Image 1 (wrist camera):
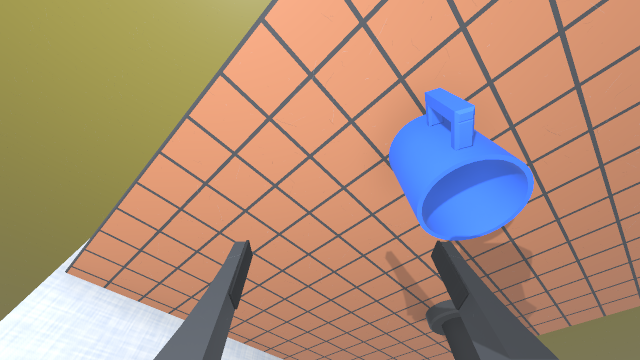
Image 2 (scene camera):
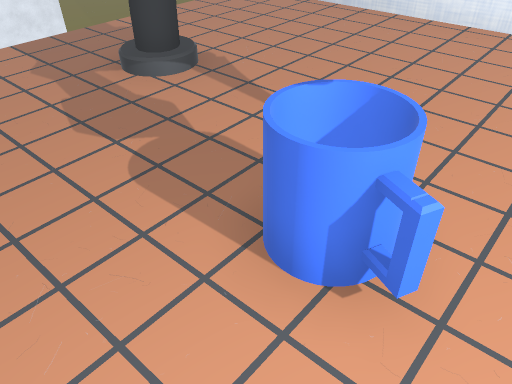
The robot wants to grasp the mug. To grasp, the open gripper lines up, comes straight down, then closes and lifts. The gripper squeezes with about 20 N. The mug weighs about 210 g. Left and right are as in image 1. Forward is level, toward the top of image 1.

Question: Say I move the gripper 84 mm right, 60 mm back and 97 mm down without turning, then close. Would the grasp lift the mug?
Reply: No.

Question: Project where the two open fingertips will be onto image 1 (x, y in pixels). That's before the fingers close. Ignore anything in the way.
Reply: (378, 207) and (463, 207)
